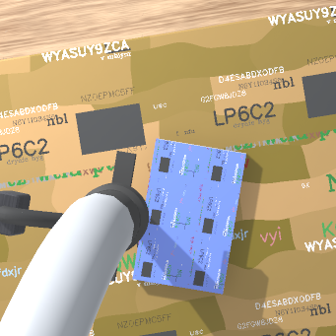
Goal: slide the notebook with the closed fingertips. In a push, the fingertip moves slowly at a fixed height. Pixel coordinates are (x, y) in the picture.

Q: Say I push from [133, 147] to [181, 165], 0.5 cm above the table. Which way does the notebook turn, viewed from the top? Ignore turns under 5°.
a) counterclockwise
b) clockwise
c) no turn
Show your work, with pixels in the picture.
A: In the picture, it goes mostly right.
The center of mass is at [189, 215].
The push's line passes above the center of mass.
Pushing right, above the center of mass, turns it clockwise.
Answer: b
